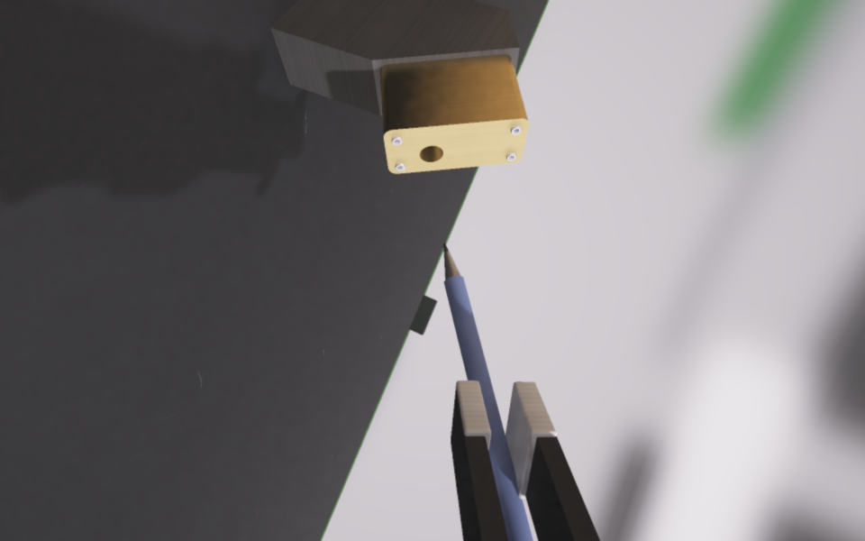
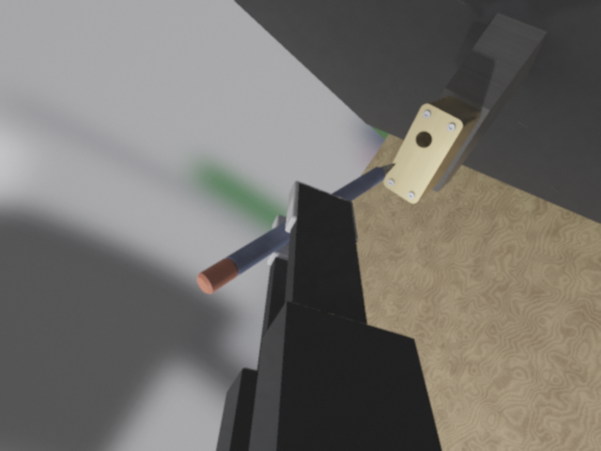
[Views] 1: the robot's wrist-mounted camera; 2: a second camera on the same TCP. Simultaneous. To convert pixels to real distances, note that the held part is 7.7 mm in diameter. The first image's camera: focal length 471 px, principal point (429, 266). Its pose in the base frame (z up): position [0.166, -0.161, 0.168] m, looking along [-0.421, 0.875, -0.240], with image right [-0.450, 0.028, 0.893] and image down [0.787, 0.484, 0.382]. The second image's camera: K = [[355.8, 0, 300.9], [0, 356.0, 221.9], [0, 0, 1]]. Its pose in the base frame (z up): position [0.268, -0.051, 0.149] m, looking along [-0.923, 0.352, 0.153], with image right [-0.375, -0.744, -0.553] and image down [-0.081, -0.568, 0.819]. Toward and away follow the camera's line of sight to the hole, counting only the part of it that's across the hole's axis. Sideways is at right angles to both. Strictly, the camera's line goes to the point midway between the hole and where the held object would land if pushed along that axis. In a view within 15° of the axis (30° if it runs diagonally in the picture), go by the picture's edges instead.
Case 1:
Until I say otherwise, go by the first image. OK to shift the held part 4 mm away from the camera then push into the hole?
Not yet. Swing the held part's rear end 6.1 degrees left and 2.9 degrees toward the camera, pivoting on its leading end. Then make that move, and slide it straight in.
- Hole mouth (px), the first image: (431, 154)
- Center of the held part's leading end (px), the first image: (444, 243)
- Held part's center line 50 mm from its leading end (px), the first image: (475, 367)
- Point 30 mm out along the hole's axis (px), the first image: (438, 208)
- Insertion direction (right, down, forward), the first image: [-0.09, -0.87, 0.48]
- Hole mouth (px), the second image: (423, 139)
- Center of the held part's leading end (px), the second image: (395, 163)
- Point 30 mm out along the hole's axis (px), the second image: (404, 150)
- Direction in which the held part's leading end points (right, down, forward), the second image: [0.67, -0.42, 0.61]
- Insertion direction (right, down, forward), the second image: [0.61, -0.37, 0.70]
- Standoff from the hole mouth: 50 mm
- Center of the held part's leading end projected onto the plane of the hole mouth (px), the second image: (429, 143)
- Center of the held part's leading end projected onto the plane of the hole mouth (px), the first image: (432, 147)

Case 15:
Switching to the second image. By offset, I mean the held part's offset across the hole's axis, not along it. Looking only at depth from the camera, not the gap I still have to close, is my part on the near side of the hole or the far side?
It's on the near side.

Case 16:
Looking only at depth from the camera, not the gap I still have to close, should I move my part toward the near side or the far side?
Toward the far side.

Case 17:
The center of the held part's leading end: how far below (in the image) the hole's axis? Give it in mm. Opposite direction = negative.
4
